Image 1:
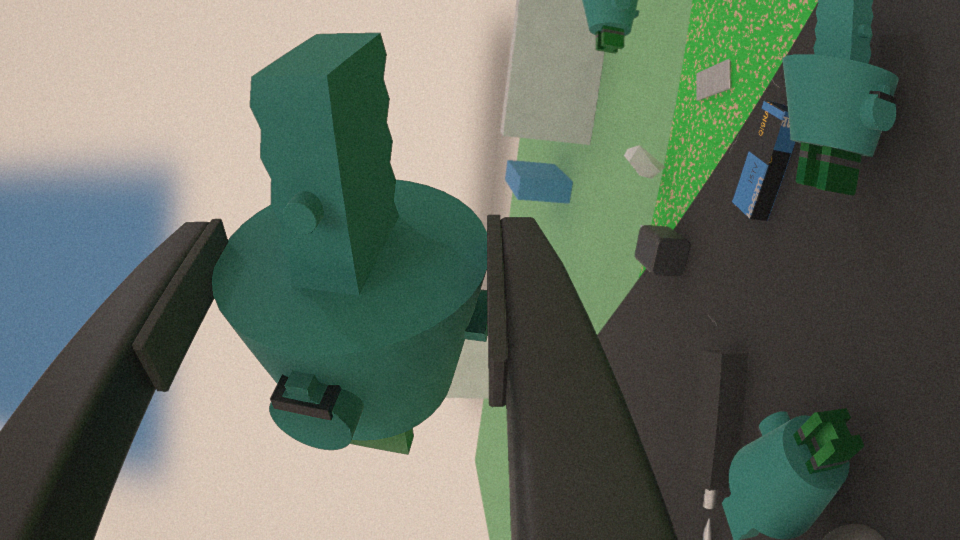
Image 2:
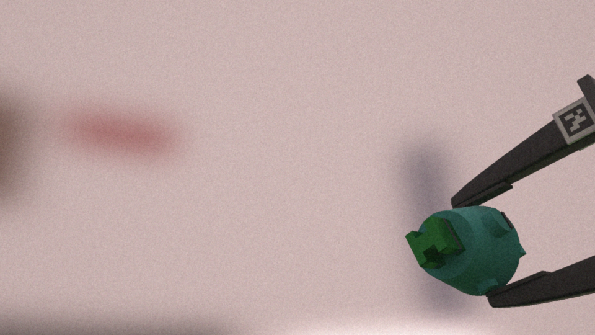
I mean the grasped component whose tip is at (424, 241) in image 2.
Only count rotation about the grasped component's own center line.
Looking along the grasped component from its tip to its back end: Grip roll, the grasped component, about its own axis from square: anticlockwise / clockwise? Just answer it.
Anticlockwise

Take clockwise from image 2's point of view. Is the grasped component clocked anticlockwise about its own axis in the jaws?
Yes

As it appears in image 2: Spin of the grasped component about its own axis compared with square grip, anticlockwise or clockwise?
Anticlockwise

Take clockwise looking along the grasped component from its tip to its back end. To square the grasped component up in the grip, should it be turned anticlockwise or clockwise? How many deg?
9.4° clockwise
